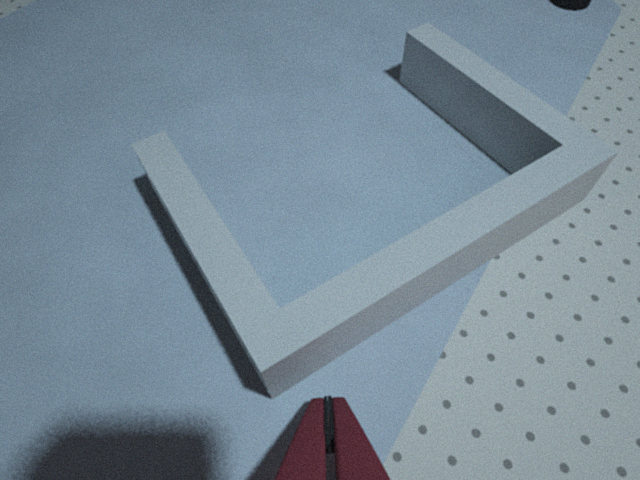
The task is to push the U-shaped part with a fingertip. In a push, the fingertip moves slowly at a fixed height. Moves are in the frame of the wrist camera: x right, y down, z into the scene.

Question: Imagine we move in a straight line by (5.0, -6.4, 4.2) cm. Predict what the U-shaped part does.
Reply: It slides along with almost no turn.
